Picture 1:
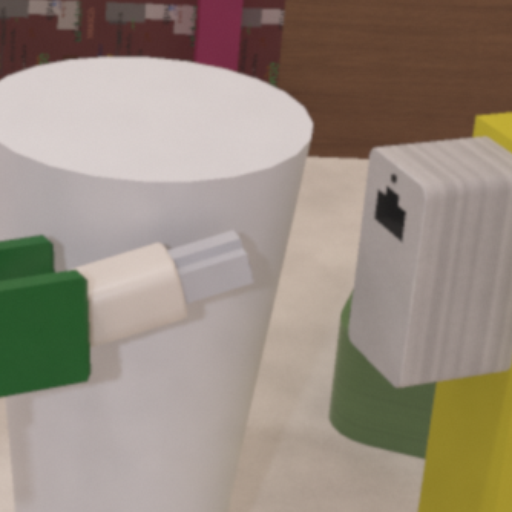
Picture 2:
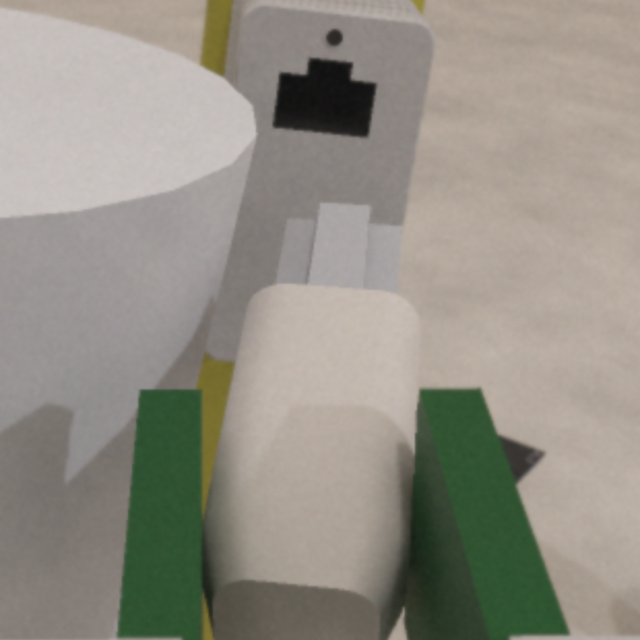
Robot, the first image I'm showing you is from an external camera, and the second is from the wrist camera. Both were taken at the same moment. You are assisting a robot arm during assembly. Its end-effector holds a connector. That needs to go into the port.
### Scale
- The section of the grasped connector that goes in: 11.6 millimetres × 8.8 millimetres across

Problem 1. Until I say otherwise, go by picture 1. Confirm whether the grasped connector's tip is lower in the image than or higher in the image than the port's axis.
lower
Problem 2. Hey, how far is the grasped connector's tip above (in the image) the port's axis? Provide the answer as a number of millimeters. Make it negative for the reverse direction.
-5.1
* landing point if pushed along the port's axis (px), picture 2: (318, 150)
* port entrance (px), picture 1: (389, 215)
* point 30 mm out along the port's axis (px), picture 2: (348, 182)
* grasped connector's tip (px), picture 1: (243, 257)
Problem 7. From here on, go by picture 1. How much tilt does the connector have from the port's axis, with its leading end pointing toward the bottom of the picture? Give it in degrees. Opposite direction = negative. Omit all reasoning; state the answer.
-10
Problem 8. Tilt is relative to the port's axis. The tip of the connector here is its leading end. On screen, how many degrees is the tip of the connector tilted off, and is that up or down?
10°, up
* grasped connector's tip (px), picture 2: (343, 247)
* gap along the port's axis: 33.6 mm
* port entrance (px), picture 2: (324, 105)
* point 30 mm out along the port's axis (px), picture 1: (261, 230)
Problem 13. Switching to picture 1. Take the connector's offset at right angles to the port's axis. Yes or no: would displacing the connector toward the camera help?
Yes
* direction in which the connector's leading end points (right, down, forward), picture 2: [0.14, -0.58, 0.80]
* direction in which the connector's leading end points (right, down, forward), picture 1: [0.95, -0.29, 0.10]
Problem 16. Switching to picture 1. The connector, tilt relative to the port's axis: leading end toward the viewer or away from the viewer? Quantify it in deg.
toward, 14°
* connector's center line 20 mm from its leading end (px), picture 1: (151, 286)
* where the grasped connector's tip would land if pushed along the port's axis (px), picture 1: (386, 240)
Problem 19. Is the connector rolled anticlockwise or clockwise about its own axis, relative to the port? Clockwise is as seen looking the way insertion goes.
anticlockwise
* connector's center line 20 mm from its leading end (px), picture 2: (327, 375)
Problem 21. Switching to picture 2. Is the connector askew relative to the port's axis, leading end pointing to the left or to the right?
right
